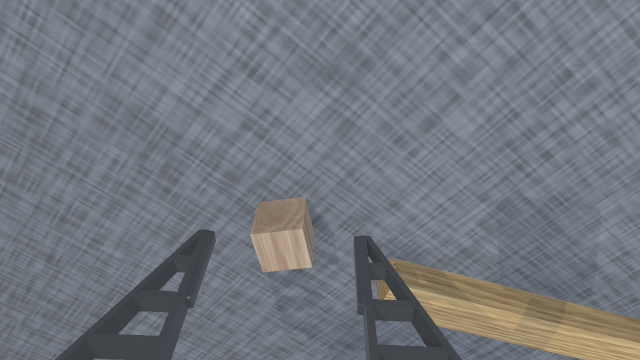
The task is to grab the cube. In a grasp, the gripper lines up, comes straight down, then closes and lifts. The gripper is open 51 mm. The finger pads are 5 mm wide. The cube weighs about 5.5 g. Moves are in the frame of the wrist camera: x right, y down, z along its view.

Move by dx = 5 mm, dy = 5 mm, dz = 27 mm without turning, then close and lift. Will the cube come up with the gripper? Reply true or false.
true

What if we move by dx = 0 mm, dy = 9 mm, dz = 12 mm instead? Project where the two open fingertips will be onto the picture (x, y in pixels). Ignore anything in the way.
(222, 254) and (351, 259)

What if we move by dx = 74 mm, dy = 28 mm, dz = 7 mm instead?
(413, 306) and (545, 311)

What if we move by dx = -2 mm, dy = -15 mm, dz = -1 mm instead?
(208, 195) and (347, 200)
